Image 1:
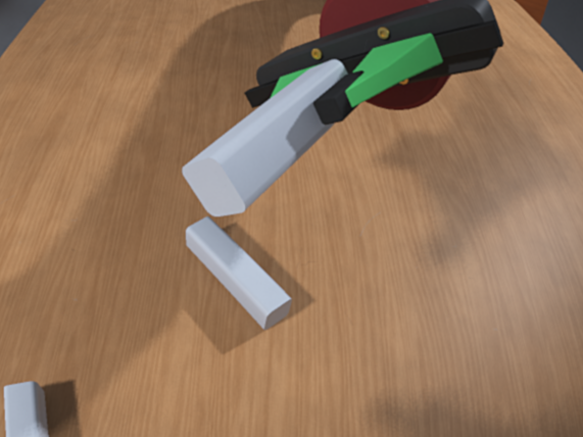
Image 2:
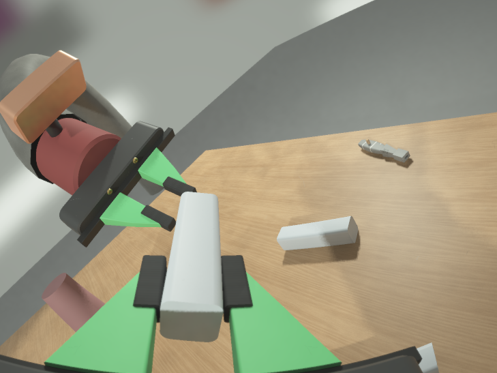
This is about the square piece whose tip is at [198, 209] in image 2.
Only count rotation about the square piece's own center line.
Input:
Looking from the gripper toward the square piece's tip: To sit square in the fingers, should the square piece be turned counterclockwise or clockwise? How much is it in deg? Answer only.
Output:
Counterclockwise, 5 degrees
